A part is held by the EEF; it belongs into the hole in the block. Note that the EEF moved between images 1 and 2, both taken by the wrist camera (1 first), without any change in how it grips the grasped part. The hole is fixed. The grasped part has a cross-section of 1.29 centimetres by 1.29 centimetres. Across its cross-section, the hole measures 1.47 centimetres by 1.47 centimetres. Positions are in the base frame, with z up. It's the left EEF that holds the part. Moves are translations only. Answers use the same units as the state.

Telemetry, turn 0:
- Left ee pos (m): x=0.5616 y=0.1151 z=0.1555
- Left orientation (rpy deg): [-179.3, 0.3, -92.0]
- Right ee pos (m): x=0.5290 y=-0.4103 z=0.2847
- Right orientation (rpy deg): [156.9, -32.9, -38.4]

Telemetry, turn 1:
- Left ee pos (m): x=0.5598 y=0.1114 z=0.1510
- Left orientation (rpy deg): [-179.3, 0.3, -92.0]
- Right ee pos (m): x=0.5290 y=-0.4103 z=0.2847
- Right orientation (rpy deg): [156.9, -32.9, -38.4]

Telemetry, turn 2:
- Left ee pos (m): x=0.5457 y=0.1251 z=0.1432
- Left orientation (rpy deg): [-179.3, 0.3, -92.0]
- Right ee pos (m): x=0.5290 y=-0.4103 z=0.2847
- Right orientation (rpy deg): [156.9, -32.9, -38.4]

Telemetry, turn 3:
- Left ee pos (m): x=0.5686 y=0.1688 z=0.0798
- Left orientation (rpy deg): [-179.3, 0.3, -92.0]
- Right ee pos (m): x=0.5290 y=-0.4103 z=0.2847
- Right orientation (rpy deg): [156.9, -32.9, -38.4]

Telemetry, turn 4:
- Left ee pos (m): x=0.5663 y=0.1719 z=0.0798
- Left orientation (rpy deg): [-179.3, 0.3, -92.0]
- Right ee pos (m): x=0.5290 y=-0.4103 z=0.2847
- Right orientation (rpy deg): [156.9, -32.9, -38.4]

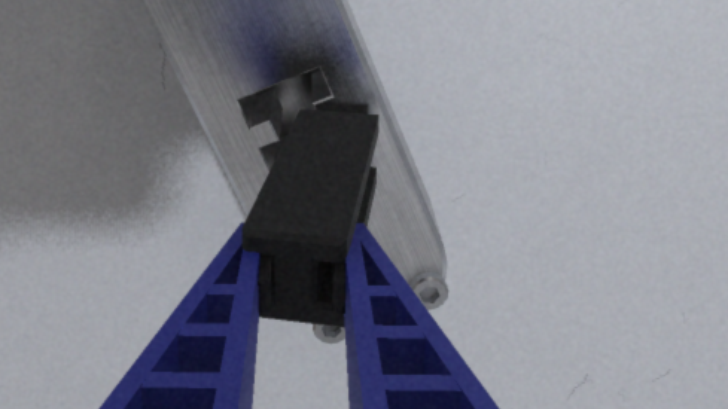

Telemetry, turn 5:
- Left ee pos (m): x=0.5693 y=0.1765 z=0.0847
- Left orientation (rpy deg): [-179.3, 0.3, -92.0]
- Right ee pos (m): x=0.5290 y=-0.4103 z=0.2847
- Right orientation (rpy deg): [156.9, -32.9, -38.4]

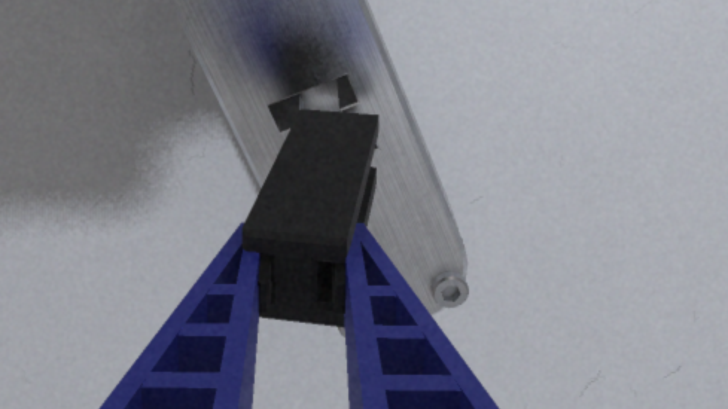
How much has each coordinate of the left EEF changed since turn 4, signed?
x=0.0030 y=0.0046 z=0.0049

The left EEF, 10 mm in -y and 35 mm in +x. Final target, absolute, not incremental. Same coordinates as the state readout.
x=0.6043 y=0.1665 z=0.0847
